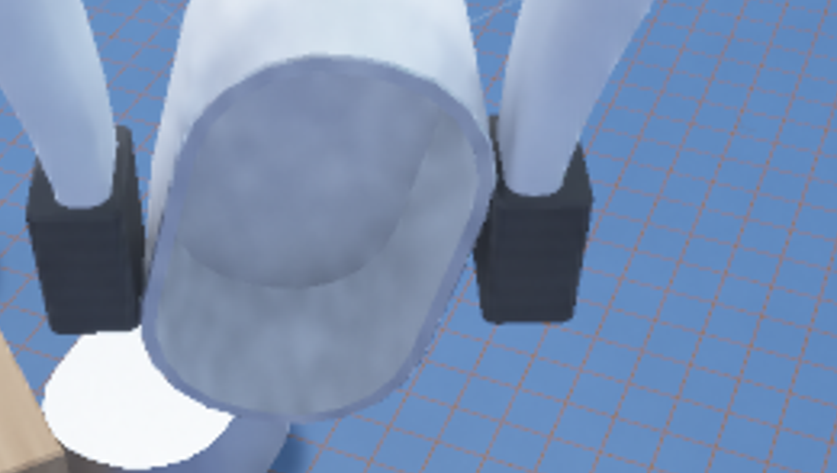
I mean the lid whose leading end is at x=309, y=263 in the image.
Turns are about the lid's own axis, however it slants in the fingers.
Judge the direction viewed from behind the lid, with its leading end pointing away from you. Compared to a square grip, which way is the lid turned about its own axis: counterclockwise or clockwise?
counterclockwise
